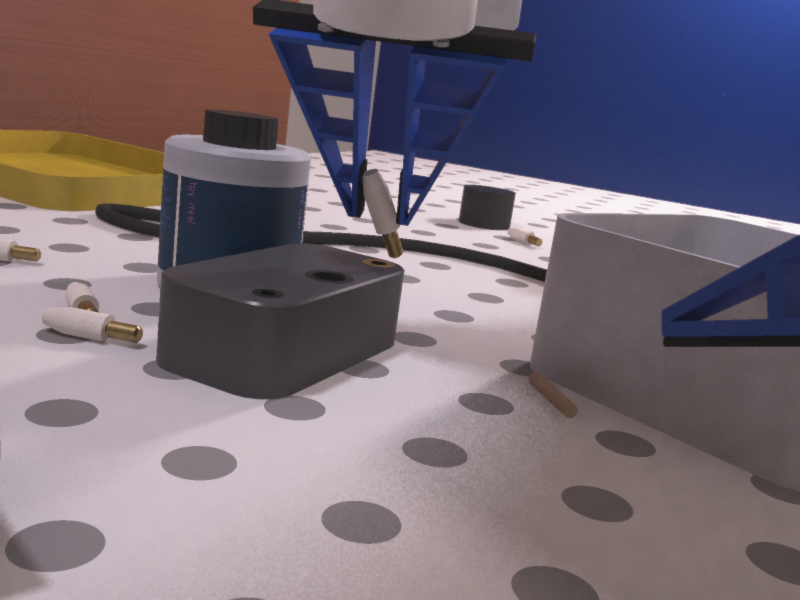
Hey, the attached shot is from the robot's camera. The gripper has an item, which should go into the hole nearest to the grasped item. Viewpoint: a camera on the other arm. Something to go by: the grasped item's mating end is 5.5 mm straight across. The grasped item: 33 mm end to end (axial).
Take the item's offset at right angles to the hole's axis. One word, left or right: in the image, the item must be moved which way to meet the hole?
left
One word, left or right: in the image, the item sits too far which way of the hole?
right
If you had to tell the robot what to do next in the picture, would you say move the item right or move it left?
I'd say move it left.
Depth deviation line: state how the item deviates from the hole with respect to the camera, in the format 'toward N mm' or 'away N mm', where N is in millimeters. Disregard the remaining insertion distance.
toward 3.0 mm
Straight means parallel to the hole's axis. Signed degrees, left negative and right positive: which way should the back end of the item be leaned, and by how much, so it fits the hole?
+23°
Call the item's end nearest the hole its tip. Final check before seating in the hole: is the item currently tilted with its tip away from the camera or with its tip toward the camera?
It is tilted with its tip 15° away from the camera.
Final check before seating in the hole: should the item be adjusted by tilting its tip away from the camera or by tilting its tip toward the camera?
It should be adjusted by tilting its tip 15° toward the camera.
